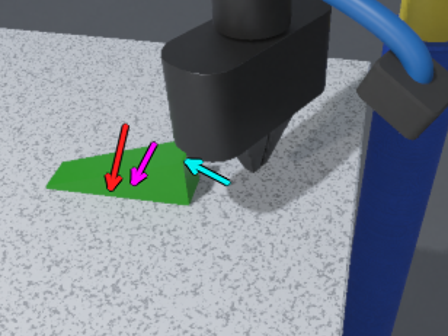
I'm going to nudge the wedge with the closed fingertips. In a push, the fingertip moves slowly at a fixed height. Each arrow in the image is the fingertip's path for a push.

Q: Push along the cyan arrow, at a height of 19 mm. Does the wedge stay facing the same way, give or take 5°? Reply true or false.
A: false
